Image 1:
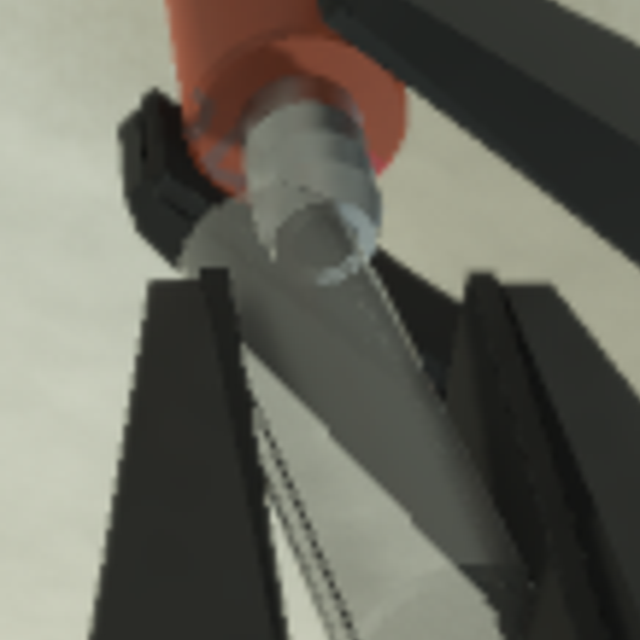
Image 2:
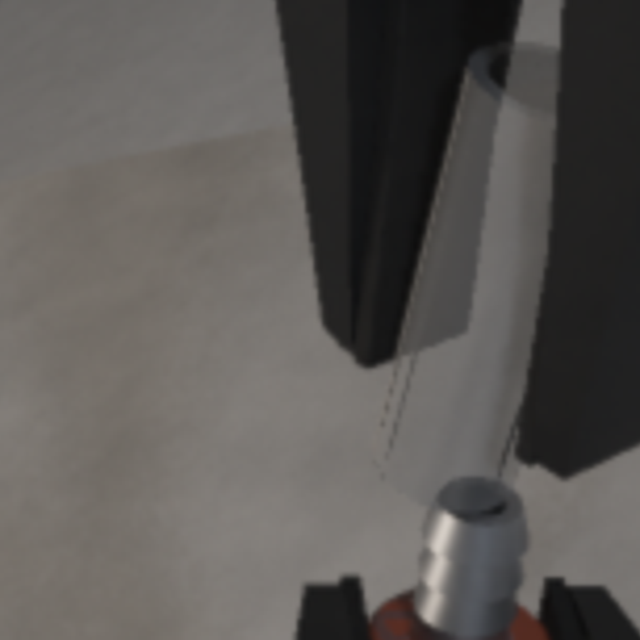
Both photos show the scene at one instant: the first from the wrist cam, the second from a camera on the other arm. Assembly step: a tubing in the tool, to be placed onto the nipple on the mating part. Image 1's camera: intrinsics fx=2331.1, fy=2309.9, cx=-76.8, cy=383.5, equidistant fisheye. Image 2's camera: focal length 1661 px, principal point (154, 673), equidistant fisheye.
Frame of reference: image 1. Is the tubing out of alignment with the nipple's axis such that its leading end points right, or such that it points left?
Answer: Left

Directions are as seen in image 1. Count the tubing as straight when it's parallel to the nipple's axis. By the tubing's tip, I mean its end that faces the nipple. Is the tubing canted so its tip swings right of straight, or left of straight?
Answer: Left
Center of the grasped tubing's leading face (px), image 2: (443, 465)
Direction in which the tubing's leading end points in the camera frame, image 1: [-0.18, -0.65, 0.74]
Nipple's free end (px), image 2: (480, 500)
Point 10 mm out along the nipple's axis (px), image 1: (346, 344)
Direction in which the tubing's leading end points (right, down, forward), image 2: [-0.10, 0.65, 0.75]
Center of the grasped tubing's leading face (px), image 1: (263, 254)
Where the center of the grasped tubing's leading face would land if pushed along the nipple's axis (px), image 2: (442, 477)
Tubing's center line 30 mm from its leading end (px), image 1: (423, 597)

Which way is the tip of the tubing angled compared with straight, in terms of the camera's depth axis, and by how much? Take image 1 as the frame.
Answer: Toward the camera, 3°

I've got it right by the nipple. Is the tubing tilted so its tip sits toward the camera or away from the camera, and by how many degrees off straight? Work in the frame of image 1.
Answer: Tip toward the camera, 3°
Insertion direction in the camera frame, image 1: [0.00, -0.65, 0.76]
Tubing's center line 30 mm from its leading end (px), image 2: (542, 124)
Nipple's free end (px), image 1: (325, 243)
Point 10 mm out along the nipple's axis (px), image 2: (496, 385)
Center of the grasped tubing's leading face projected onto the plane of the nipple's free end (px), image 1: (261, 243)

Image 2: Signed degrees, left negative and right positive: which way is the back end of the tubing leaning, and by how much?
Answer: +8°

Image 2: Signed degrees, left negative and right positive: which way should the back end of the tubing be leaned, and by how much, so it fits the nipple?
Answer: -8°

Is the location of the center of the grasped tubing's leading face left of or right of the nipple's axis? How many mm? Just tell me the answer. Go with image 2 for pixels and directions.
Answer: Left, 3.1 mm

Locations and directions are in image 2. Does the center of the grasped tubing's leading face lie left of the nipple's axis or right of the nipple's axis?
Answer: Left
